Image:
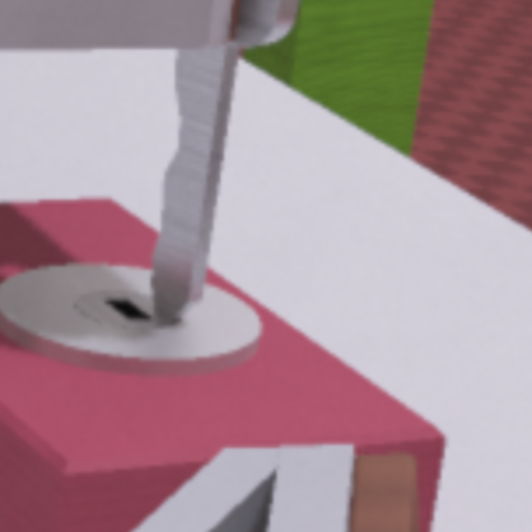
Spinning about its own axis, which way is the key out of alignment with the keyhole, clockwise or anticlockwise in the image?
It's out anticlockwise.
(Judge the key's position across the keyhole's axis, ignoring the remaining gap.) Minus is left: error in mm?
4.6 mm
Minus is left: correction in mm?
-4.6 mm
